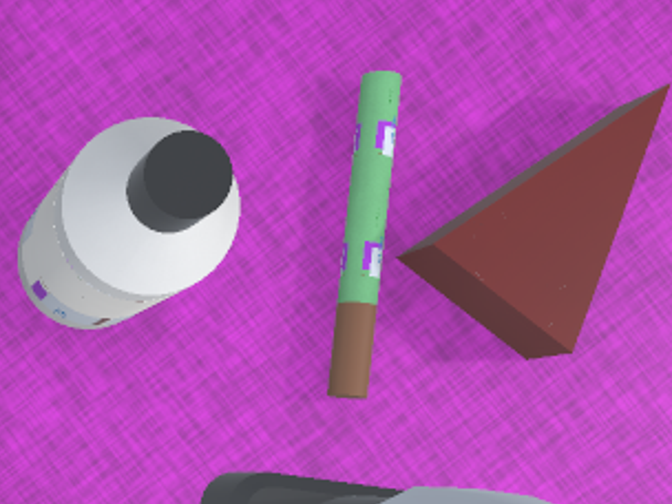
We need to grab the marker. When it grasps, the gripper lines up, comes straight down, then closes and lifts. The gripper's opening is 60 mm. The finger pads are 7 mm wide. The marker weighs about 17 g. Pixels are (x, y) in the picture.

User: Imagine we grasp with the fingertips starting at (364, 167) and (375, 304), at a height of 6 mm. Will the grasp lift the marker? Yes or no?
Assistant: No
